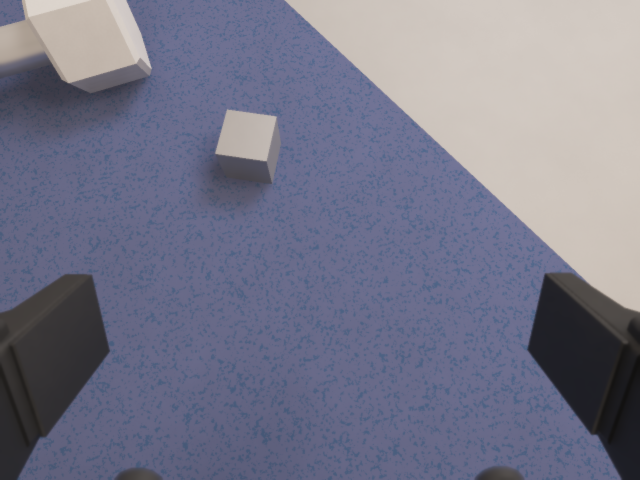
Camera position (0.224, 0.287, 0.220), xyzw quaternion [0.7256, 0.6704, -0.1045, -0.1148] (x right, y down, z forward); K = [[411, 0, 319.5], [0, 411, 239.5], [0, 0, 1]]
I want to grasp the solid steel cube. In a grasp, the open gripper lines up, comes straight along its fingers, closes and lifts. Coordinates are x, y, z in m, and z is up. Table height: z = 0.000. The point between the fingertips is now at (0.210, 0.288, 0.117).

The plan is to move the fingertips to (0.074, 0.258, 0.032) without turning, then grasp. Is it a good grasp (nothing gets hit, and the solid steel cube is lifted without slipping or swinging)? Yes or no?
No

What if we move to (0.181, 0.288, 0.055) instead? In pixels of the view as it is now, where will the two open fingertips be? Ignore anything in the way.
(183, 264) and (443, 263)

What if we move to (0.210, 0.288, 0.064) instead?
(173, 333) and (464, 332)

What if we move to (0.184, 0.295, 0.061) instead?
(196, 265) and (466, 264)
